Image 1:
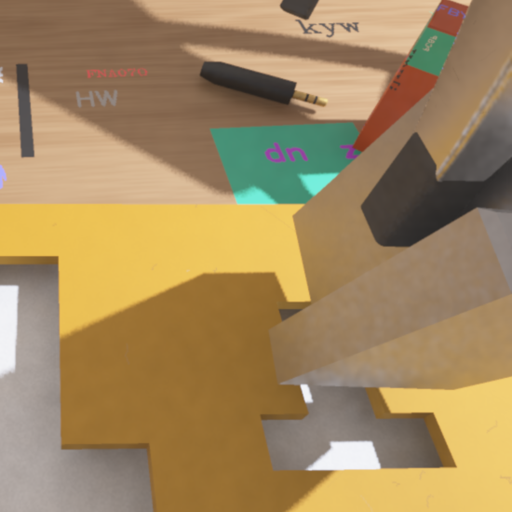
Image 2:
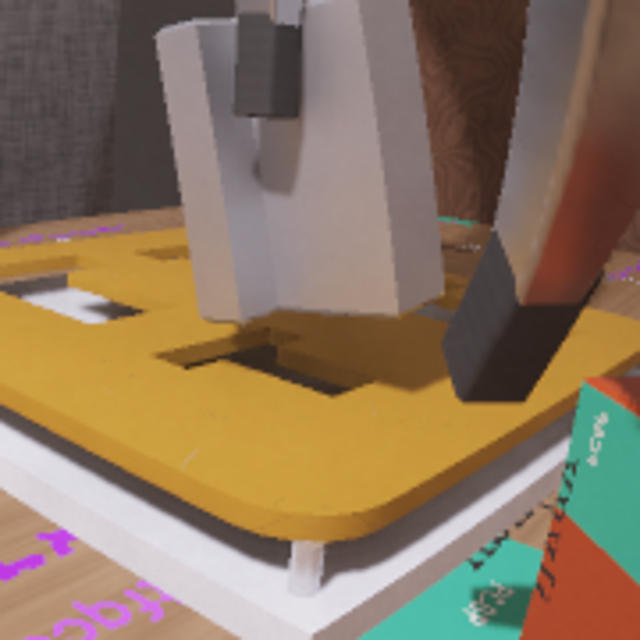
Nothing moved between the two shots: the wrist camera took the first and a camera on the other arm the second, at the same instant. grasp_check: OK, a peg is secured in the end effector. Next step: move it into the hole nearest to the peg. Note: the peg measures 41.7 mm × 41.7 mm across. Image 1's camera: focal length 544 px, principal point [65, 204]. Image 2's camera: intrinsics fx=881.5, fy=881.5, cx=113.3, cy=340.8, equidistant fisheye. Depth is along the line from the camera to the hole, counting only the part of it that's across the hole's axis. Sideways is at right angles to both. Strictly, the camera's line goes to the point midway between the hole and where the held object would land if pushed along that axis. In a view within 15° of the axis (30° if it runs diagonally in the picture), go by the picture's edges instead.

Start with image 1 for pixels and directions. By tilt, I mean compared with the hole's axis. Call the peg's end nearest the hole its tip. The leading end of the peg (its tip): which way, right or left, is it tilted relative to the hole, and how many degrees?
Left, 12°

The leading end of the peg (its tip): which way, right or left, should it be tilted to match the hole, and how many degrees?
Right, 12°

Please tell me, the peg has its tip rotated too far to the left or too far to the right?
Too far to the left.

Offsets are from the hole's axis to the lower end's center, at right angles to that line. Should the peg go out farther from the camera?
No

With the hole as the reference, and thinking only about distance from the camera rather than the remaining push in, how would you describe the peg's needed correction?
Closer to the camera

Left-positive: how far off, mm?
10.9 mm
